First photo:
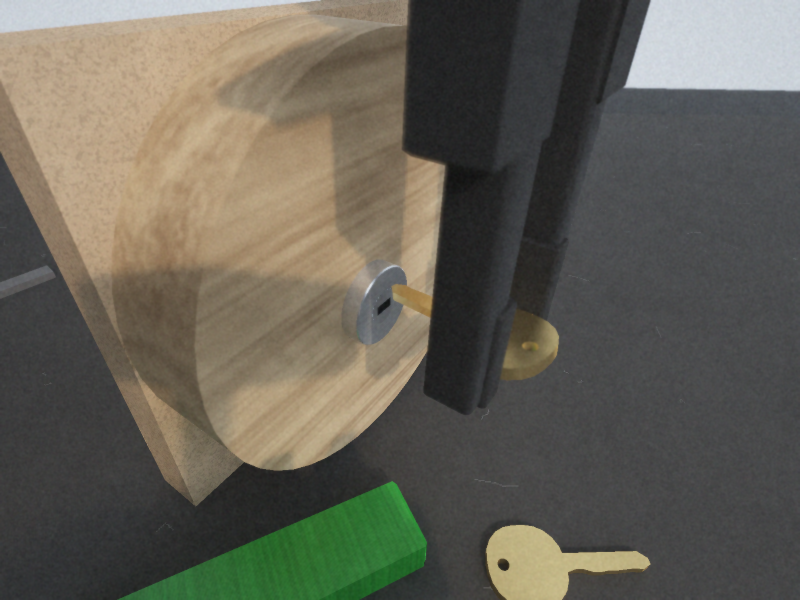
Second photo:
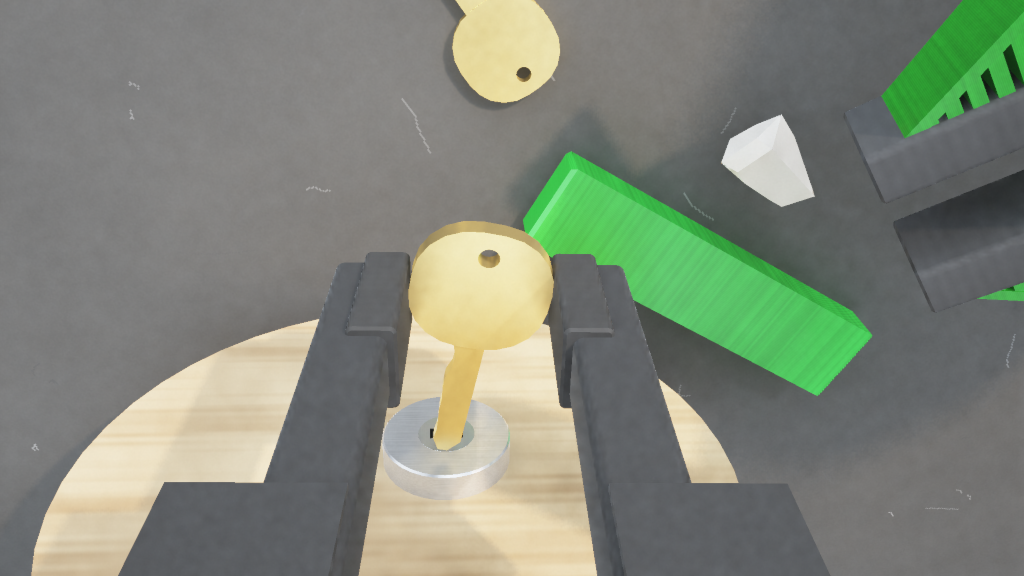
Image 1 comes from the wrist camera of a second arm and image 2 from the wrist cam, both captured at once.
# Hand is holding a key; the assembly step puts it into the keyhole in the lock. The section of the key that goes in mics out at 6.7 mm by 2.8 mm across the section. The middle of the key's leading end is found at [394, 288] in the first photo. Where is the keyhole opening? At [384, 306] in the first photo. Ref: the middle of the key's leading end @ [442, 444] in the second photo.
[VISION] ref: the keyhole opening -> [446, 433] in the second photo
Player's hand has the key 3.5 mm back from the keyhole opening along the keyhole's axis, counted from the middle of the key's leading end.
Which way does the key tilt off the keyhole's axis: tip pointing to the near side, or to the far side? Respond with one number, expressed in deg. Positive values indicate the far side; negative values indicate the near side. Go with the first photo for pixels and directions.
12.6
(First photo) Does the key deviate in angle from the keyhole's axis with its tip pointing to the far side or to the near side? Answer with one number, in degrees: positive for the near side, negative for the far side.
-12.6
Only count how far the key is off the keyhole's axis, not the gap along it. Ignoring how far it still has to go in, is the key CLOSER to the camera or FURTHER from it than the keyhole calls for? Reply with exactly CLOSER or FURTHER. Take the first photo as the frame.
CLOSER
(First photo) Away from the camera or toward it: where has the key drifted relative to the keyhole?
Toward it
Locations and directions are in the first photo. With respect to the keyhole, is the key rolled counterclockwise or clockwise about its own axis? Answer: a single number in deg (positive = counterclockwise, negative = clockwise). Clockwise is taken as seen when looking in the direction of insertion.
-1.8
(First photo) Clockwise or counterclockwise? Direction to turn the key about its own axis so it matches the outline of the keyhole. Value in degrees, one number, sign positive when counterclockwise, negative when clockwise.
1.8
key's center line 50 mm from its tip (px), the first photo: [529, 352]
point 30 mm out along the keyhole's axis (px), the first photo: [462, 341]
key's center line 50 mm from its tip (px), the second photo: [489, 253]
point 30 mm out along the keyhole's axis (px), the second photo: [444, 318]
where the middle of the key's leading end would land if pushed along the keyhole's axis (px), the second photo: [442, 457]
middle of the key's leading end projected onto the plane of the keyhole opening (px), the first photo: [385, 285]
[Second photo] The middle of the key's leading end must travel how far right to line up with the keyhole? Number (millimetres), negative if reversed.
1
